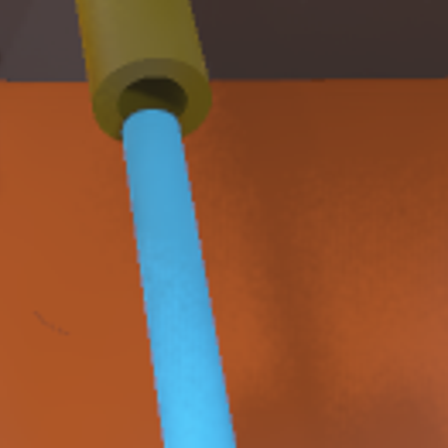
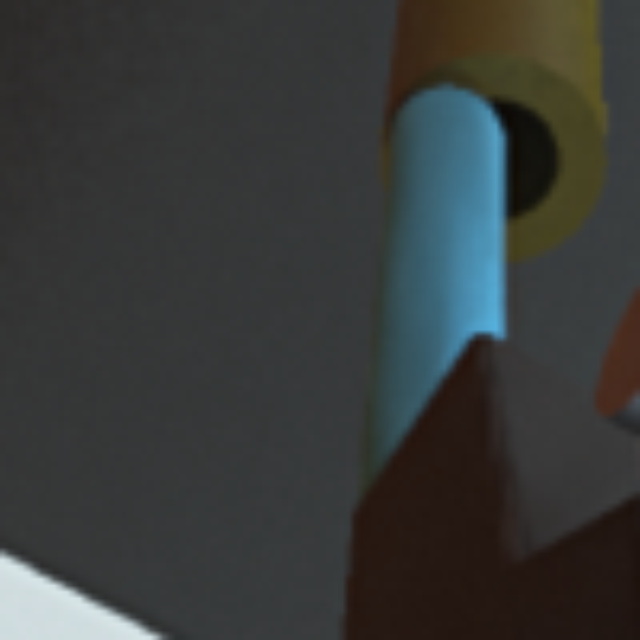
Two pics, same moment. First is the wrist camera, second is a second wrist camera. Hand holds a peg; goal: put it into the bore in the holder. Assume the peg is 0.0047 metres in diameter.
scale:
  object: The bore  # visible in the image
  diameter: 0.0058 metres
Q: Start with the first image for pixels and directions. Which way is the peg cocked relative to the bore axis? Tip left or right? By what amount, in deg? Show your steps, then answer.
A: Tip at x=149, y=126
30 mm back along its center line: x=197, y=433
If it were straight, that would be at x=209, y=433
The difference has a component of 11.6 px left
At about 14.82 px/mm, that's 11.6 / 14.82 = 0.8 mm
Its rear end leans asin(0.8 / 30) = 2° that way, so its tip points right
So: Right, 2°
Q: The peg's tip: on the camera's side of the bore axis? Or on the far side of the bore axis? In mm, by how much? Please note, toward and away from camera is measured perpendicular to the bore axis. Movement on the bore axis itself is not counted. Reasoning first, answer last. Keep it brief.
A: The first image: tip at x=149, y=126, bore at x=152, y=103
The second image: tip at x=446, y=134, bore at x=492, y=160
Let g be the gap along the axis, d the offset away from the first image's camera, and s the offset to the right in the first image
s ≈ -0.6 mm
In the first image it looks 1.8 mm out along the axis: 0.69 g + 0.73 d = 1.8
In the second image it looks -2.0 mm across the axis (right is positive): -0.96 d - 0.29 s = -2.0
Solving: g = 0.2 mm, d = 2.3 mm
So: Far side, 2.3 mm
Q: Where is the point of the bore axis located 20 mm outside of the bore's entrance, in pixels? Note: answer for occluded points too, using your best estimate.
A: x=190, y=292
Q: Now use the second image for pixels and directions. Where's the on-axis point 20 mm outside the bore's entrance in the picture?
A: x=485, y=363
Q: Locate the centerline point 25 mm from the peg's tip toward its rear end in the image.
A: x=435, y=380
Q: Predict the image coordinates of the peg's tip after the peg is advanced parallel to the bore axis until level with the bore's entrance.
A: x=446, y=133
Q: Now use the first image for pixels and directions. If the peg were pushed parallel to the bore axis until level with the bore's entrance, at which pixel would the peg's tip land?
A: x=149, y=124
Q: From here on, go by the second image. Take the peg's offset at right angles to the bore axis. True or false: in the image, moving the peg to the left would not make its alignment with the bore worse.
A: False
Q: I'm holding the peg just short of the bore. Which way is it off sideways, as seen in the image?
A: Left.
